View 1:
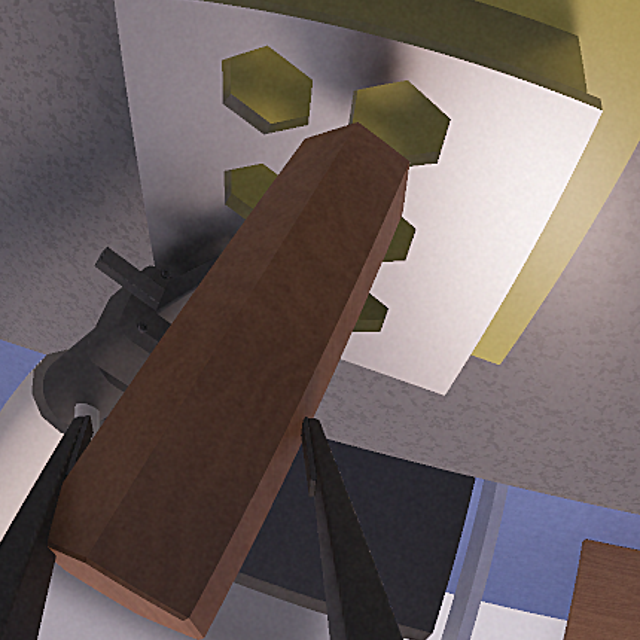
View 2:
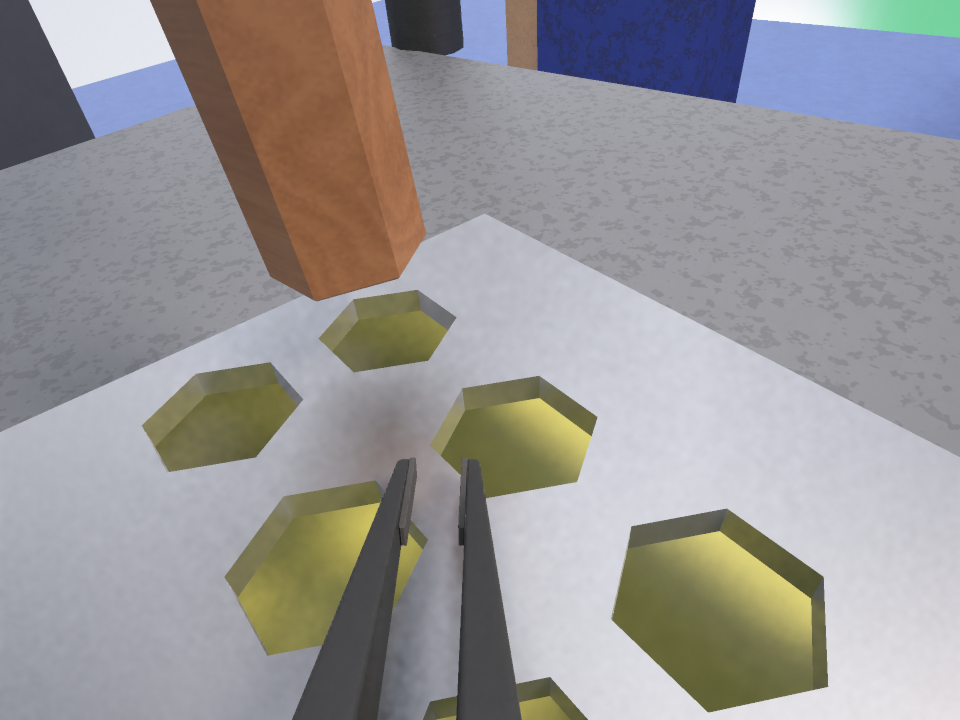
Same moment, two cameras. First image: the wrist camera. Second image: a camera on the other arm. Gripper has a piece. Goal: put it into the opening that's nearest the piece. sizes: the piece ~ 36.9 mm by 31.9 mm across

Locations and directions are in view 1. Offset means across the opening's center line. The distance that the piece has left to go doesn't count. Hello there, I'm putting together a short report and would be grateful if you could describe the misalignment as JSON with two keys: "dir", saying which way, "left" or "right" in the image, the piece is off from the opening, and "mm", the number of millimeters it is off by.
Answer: {"dir": "left", "mm": 6.6}
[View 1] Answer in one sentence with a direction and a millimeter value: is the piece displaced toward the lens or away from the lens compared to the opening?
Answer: It is displaced 3.8 mm away from the lens.
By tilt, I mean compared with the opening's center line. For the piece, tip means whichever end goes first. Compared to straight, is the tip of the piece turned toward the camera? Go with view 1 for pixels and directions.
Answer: No
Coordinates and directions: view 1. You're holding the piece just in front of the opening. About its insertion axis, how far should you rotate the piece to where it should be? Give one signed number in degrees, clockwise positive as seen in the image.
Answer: +7°
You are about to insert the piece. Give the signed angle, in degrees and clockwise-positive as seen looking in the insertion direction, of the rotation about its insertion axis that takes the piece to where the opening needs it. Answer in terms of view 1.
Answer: +7°
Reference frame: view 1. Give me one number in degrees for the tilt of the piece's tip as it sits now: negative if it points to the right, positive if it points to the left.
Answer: -3°
